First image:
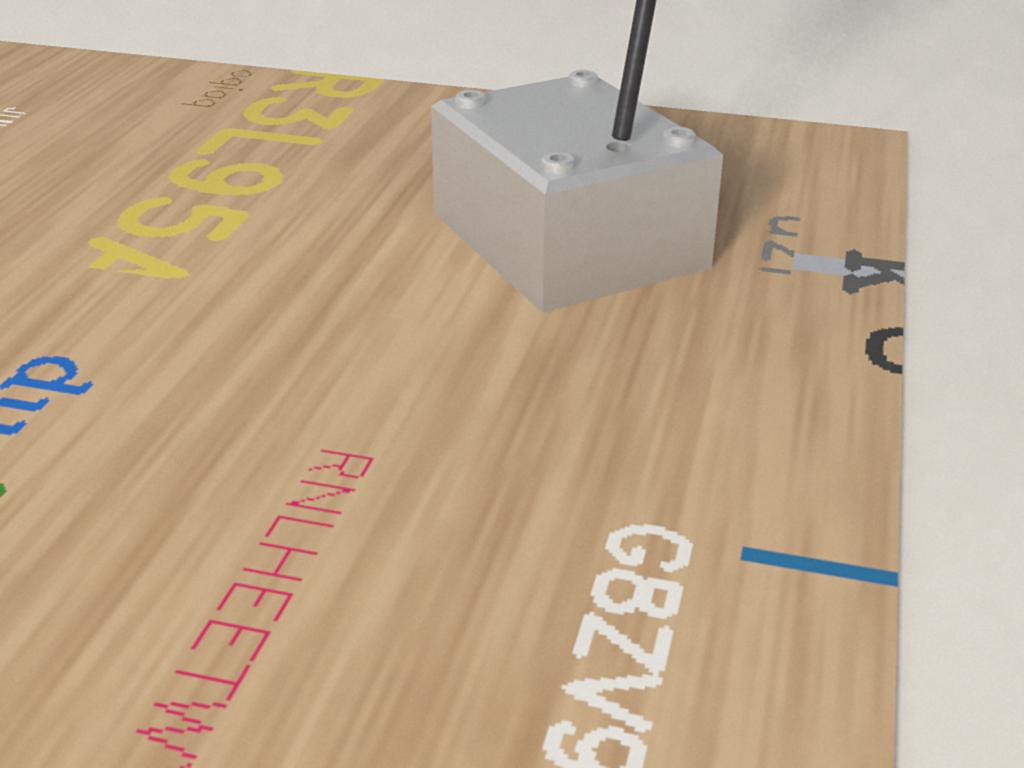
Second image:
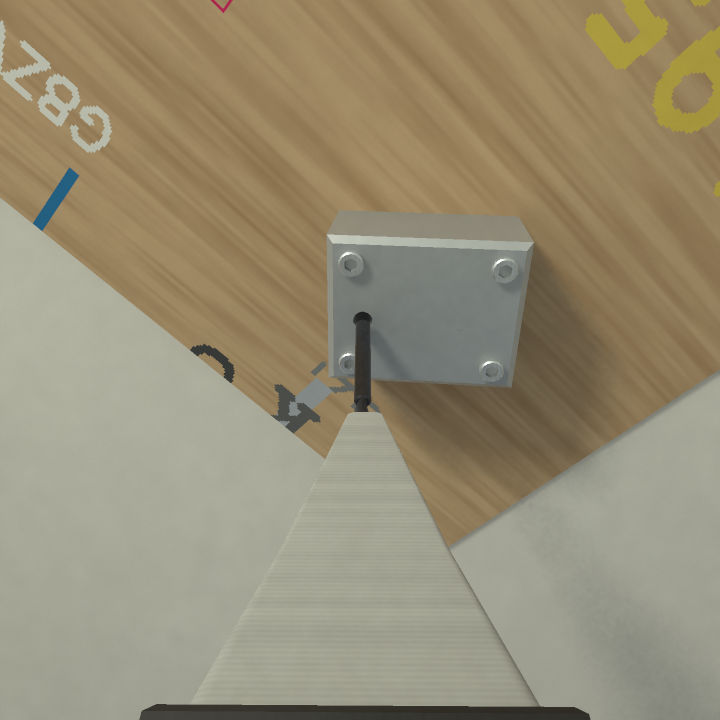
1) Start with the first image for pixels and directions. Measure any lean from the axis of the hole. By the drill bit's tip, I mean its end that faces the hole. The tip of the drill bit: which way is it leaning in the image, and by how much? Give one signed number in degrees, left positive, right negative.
7°

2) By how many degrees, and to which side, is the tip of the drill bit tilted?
7° to the left

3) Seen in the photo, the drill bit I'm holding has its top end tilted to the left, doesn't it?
No

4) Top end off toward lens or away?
away
